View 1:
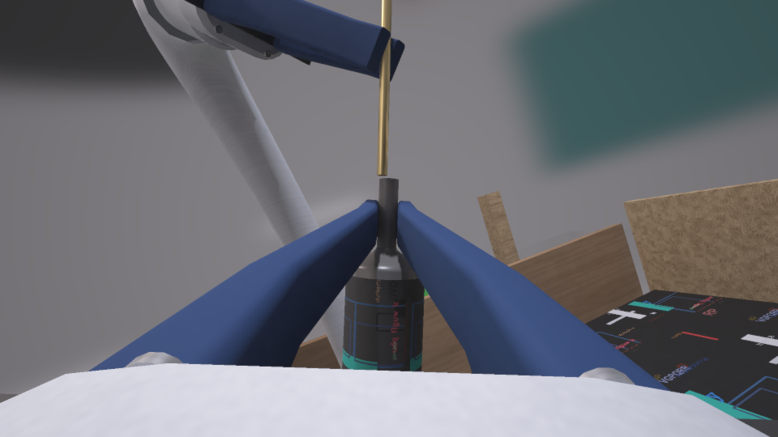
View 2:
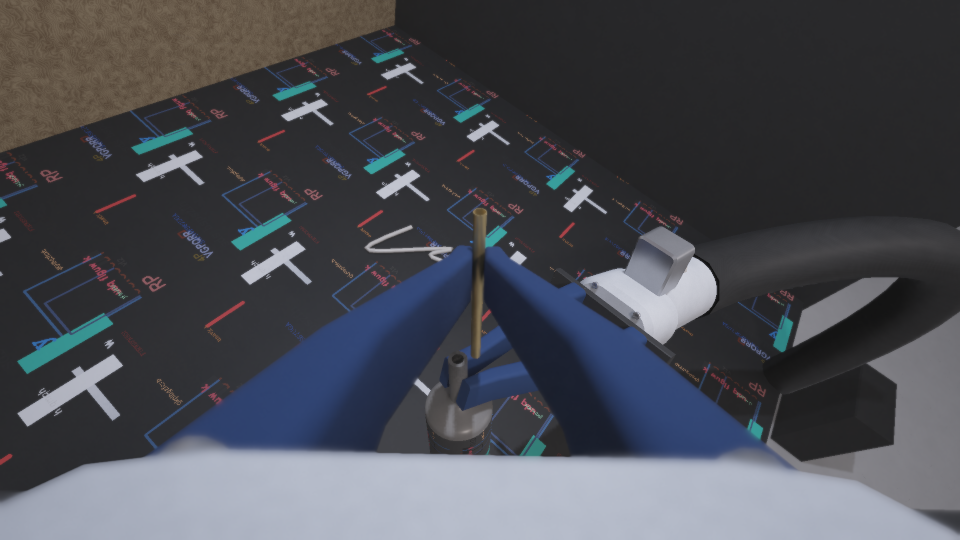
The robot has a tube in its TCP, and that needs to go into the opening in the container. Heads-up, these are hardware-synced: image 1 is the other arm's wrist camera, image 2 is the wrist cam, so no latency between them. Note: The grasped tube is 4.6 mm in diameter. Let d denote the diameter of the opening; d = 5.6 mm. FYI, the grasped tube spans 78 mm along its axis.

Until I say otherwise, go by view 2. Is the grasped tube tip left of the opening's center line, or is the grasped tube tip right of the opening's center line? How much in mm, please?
8 mm right

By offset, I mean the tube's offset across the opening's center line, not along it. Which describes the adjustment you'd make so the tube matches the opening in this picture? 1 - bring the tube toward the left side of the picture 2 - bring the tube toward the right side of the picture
1

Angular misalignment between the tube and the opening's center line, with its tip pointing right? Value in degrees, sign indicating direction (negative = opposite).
0

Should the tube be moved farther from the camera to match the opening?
No
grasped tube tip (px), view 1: (382, 175)
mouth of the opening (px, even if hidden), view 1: (389, 179)
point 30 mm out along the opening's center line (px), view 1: (391, 114)
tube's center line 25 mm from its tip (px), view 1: (383, 118)
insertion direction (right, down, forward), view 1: [-0.04, 1.00, -0.02]
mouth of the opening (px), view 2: (457, 358)
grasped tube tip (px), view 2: (475, 354)
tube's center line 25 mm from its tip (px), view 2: (476, 318)
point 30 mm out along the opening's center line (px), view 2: (456, 314)
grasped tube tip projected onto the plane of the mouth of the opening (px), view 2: (475, 355)
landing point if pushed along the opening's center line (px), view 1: (382, 176)

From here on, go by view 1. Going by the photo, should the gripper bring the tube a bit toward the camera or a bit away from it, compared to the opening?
A bit away from the camera, 8 mm.
